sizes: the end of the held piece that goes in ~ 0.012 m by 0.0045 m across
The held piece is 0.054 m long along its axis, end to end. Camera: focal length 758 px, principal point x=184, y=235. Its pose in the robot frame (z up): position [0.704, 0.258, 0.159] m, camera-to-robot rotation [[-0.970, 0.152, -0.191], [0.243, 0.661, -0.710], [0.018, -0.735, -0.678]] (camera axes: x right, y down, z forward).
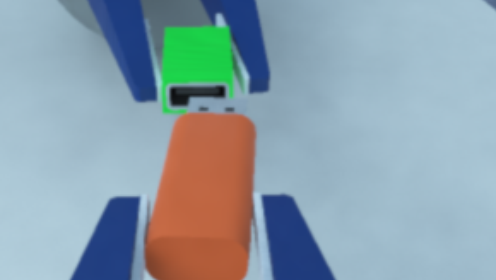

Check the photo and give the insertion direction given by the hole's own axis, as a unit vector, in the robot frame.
[-0.25, -0.96, -0.08]

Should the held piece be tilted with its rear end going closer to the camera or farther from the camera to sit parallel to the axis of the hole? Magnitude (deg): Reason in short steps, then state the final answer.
If it were straight, the held piece would be seen about 28° from end-on
It's seen about 26° from end-on
Its rear end leans 28 - 26 = 2° closer to the camera, so its tip points farther from the camera
Answer: farther, 2°

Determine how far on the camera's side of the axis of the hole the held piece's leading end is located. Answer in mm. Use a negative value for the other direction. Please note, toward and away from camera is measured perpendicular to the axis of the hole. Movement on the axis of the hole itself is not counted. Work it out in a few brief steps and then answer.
Tip at x=218, y=107, hole at x=197, y=96
Gap along the axis ≈ 10.8 mm
Pushed straight in, it lands at x=217, y=83
Its miss has a component of 11.9 px closer to the camera
Scale that way ≈ 4.07 px/mm
Offset = 11.9 / 4.07 = 2.9 mm
Answer: 2.9

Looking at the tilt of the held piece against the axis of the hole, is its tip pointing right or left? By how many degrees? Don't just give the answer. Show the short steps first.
Tip at x=218, y=107
50 mm back along its center line: x=197, y=248
If it were straight, that would be at x=226, y=258
The difference has a component of 27.9 px left
At about 6.35 px/mm, that's 27.9 / 6.35 = 4.4 mm
Its rear end leans asin(4.4 / 50) = 5° that way, so its tip points right
Answer: right, 5°

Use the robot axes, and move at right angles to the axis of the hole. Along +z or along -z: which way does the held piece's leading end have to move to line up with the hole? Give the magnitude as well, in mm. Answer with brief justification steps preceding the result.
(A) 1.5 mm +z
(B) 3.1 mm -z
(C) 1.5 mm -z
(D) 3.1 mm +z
Move right ≈ -4.4 mm, along [-0.97, 0.25, 0.06]
Move farther from the camera ≈ 2.9 mm, along [-0.04, 0.10, -0.99]
z: -4.4 × 0.06 + 2.9 × -0.99 = -3.1 mm
Answer: B

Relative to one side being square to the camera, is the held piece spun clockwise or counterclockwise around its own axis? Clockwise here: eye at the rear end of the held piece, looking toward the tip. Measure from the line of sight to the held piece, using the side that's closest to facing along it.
counterclockwise
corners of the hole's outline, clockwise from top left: x=169, y=86, x=225, y=85, x=225, y=106, x=169, y=106
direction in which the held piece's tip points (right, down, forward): [0.10, -0.58, 0.81]
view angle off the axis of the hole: 27°
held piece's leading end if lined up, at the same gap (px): x=197, y=120
